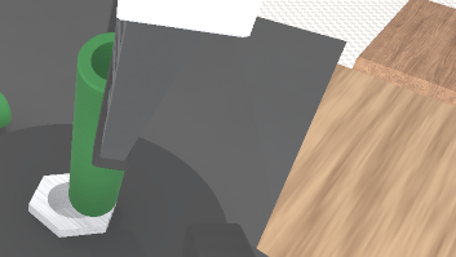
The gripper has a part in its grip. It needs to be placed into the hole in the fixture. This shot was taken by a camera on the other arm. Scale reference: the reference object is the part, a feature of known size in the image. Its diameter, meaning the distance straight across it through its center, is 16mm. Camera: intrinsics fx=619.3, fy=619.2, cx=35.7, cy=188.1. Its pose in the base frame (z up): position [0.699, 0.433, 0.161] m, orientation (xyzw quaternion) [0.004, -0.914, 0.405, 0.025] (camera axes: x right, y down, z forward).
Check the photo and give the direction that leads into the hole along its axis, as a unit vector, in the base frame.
[0.00, 0.00, -1.00]
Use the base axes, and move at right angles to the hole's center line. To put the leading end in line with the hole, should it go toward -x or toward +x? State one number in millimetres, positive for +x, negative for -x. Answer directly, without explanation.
5.9
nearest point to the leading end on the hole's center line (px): (74,191)
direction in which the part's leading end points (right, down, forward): [0.02, 0.39, 0.92]
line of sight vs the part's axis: 22.9°
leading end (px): (93,193)
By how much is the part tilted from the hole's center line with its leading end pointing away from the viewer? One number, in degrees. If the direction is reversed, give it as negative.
25.1
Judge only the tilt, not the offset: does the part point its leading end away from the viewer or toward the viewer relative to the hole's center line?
away
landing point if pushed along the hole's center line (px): (91,201)
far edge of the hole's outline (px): (76,182)
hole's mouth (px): (73,199)
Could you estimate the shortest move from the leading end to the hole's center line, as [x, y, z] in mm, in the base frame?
[5.9, -0.8, 0.0]
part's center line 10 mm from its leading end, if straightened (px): (96,170)
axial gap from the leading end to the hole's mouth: 3.6 mm
